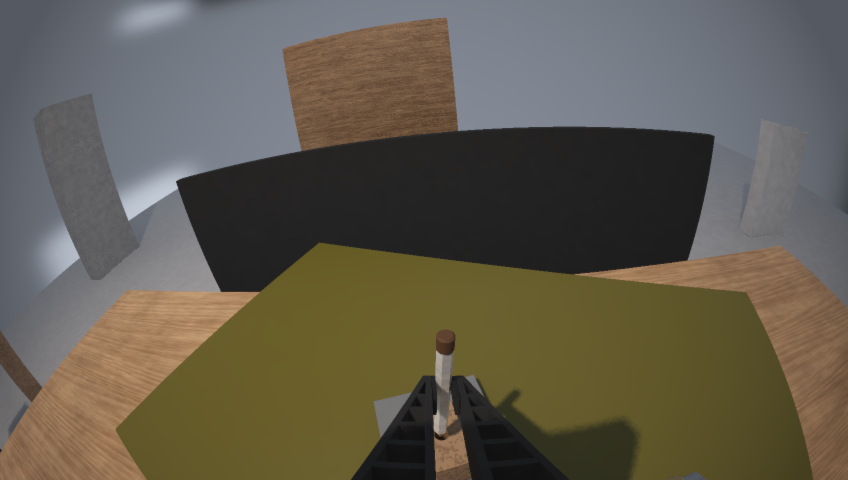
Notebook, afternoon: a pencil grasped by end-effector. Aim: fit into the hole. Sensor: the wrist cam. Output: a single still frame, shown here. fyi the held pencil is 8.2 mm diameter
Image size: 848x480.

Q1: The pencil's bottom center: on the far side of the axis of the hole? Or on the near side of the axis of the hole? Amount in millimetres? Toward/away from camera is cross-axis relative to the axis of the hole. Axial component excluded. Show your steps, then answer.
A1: Bottom at (440, 436), hole at (441, 433)
Gap along the axis ≈ 7.8 mm
Pushed straight in, it lands at (440, 441)
Its miss has a component of 7.2 px to the near side
Scale that way ≈ 1.3 px/mm
Offset = 7.2 / 1.3 = 5.5 mm
Answer: 5.5 mm to the near side
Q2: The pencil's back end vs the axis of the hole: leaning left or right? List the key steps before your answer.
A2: Bottom at (440, 436)
50 mm back along its center line: (442, 393)
If it were straight, that would be at (432, 394)
The difference has a component of 9.8 px right
At about 1.95 px/mm, that's 9.8 / 1.95 = 5.0 mm
Its back end leans asin(5.0 / 50) = 6° that way, so its bottom points left
Answer: right
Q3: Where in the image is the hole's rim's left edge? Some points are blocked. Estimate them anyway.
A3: (434, 434)
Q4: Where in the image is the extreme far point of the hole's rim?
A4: (440, 427)
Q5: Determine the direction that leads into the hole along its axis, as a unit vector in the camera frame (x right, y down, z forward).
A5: [0.11, 0.87, 0.48]
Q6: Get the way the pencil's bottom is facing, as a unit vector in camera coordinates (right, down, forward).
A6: [0.01, 0.88, 0.48]
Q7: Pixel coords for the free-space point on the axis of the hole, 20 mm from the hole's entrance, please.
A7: (439, 419)
